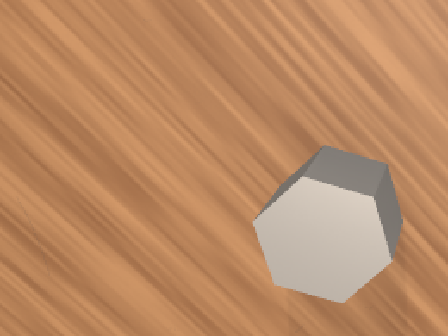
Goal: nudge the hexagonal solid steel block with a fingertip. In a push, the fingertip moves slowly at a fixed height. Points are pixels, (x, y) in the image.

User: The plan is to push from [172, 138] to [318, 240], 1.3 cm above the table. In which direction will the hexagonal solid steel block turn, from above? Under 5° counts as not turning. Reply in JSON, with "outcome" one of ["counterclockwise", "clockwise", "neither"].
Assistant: {"outcome": "counterclockwise"}
